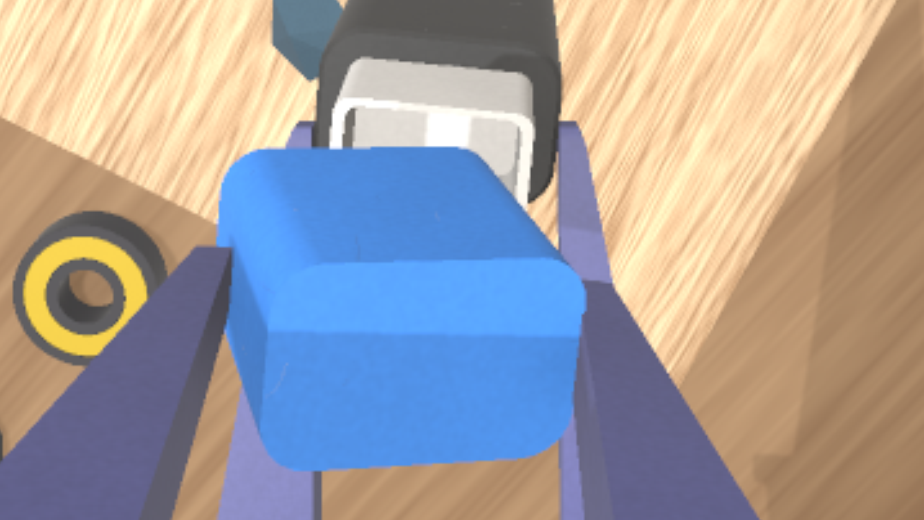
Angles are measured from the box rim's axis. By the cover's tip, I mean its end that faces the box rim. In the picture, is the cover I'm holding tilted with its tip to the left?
Yes
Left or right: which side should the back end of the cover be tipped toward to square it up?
Left
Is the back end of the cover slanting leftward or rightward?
It slants rightward.
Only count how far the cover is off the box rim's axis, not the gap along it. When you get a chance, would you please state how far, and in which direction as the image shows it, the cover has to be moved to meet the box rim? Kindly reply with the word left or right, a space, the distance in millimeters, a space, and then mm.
right 5.6 mm
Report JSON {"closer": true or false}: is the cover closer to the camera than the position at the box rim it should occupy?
{"closer": false}
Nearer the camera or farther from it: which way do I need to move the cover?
Nearer the camera.
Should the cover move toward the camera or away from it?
toward
